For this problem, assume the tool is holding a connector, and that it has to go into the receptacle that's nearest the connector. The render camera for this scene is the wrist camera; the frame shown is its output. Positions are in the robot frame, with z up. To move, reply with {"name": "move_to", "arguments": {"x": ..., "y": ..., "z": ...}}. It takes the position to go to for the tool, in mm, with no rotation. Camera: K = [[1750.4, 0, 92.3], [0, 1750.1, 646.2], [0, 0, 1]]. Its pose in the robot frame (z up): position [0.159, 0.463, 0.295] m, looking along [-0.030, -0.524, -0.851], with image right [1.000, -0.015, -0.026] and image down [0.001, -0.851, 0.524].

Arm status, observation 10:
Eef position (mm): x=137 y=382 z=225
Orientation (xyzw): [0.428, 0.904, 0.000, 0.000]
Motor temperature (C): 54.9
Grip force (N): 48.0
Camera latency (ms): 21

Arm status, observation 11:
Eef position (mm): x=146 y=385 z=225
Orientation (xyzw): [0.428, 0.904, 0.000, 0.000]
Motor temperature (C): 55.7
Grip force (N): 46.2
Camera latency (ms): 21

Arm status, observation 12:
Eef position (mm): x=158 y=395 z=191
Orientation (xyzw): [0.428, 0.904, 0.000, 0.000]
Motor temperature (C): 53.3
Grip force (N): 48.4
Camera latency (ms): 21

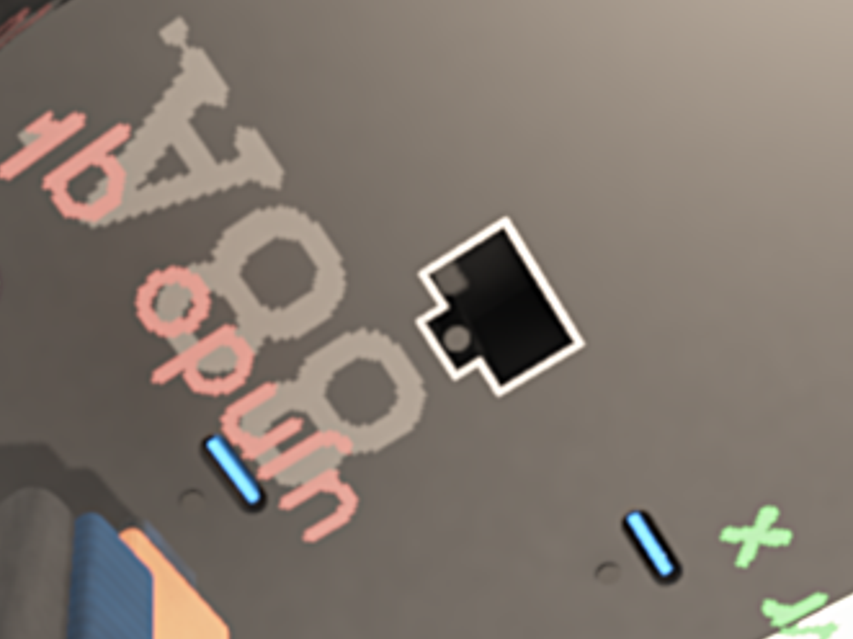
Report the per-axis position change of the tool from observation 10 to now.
x=21 y=13 z=-34
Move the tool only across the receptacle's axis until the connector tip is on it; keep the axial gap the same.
{"name": "move_to", "arguments": {"x": 164, "y": 397, "z": 191}}
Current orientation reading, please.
[0.428, 0.904, 0.000, 0.000]
